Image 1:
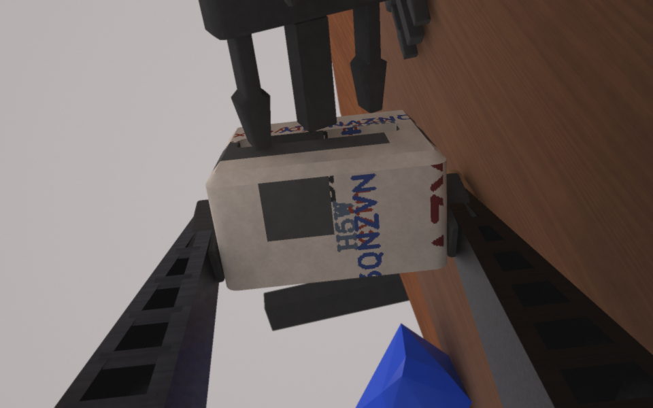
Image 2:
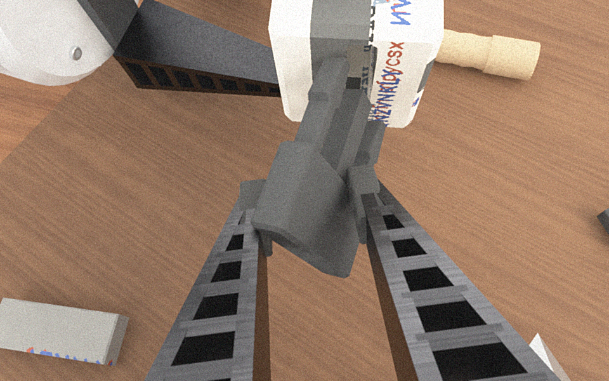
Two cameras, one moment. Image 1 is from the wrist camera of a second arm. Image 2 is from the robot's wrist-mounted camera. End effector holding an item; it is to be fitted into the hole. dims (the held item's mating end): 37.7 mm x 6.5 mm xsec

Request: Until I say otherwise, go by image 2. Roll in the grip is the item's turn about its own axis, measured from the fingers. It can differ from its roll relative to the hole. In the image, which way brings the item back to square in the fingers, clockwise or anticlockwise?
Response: clockwise
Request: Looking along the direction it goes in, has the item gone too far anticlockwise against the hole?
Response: Yes
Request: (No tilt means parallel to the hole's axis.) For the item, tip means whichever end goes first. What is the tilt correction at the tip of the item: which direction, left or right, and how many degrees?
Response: Left, 13°
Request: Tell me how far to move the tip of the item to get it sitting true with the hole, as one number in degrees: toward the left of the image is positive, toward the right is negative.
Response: 13°
